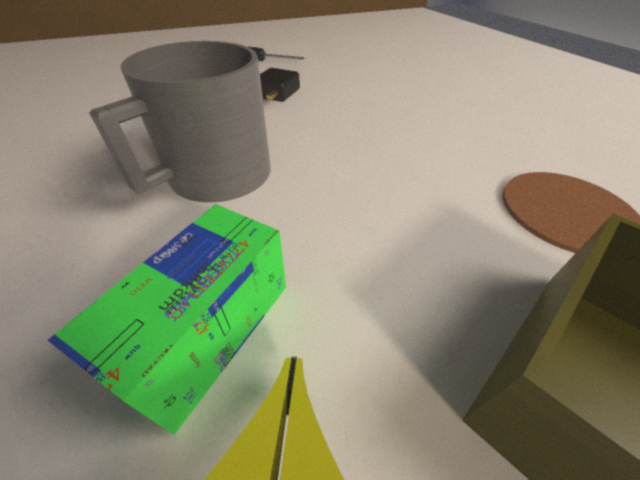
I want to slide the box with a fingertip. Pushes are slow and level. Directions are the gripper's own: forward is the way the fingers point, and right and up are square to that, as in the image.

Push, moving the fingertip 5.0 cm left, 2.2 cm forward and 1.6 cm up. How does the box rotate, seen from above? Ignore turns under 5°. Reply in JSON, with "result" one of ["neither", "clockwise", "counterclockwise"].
{"result": "neither"}

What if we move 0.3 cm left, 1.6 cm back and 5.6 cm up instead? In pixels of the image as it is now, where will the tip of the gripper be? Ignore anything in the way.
(282, 250)
